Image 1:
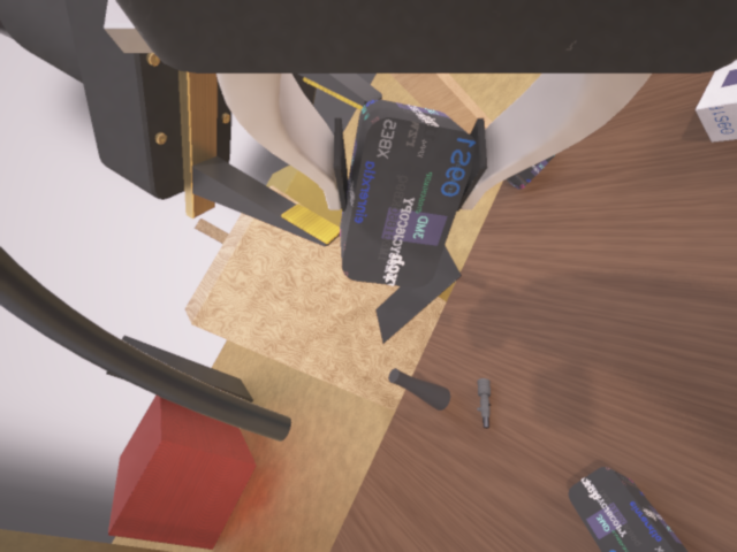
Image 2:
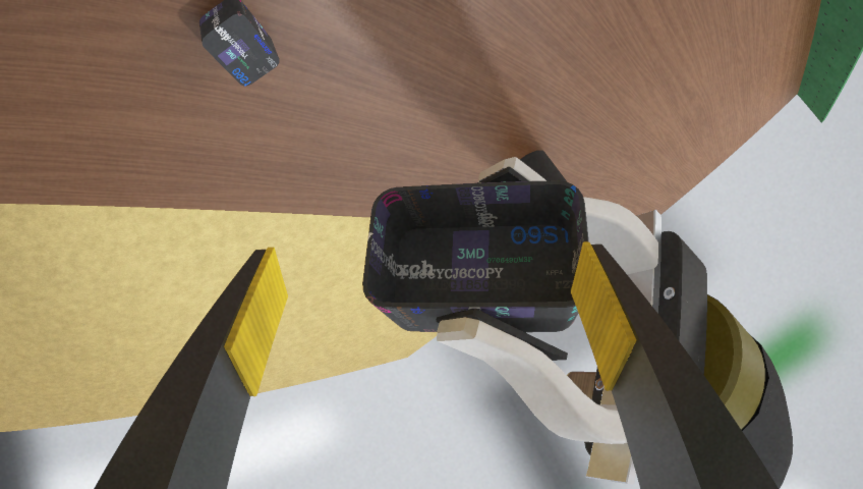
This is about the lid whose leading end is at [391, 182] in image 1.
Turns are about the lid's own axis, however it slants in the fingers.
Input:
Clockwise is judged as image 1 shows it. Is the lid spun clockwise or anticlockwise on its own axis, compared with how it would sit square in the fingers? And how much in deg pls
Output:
clockwise, 11°
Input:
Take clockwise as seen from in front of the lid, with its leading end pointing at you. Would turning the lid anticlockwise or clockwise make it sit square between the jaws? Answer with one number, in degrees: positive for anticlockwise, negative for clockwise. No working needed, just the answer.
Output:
-11
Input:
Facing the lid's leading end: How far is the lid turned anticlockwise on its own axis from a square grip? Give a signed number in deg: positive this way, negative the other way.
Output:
11
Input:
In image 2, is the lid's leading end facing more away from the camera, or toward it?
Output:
toward
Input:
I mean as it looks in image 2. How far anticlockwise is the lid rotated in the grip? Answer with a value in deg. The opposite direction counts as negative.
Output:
11
